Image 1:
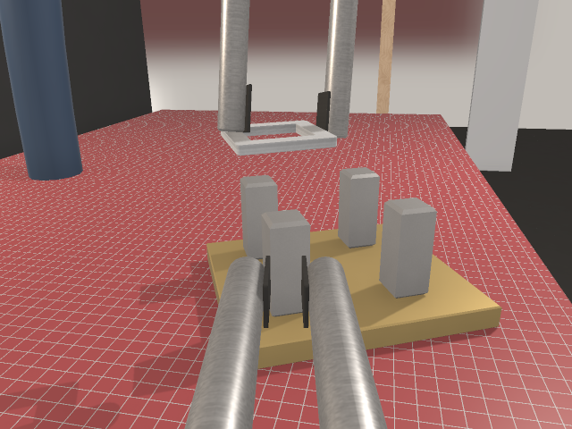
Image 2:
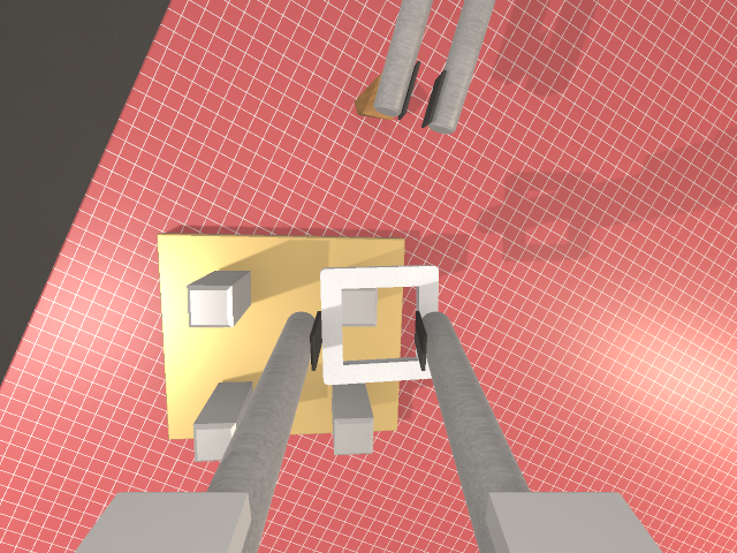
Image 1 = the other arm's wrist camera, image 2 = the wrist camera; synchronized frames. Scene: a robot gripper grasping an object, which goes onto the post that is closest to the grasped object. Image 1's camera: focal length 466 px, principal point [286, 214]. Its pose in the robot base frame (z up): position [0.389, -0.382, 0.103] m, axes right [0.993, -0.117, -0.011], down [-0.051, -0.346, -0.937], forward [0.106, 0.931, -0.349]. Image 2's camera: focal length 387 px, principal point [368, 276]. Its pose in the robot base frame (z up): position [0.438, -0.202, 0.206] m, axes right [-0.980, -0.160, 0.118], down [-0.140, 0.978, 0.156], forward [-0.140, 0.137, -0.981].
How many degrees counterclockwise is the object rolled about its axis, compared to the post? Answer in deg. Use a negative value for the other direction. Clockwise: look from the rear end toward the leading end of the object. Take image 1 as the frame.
2
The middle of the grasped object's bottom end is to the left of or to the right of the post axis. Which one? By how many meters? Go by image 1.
0.0042 m left
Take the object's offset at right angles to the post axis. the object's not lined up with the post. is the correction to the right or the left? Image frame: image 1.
to the right
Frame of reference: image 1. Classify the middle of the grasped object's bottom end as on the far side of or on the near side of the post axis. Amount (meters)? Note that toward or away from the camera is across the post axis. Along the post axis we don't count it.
0.0045 m to the near side
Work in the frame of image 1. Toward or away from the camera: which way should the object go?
Away from the camera
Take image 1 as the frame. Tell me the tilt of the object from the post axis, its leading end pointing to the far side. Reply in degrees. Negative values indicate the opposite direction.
1
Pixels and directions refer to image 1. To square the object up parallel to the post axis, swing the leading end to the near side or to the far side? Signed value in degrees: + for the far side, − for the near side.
-1
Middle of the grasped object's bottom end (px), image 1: [275, 140]
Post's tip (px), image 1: [285, 216]
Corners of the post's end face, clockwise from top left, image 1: [265, 212], [296, 209], [305, 220], [272, 223]
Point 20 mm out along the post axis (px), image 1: [284, 178]
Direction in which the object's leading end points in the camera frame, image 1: [0.02, 0.93, 0.37]
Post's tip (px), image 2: [357, 307]
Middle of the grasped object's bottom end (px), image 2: [379, 322]
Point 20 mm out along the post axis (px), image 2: [361, 317]
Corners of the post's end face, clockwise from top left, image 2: [340, 290], [374, 290], [373, 323], [340, 323]
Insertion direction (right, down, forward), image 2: [-0.12, -0.16, 0.98]
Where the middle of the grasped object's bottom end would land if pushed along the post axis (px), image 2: [367, 300]
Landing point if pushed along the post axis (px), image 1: [276, 219]
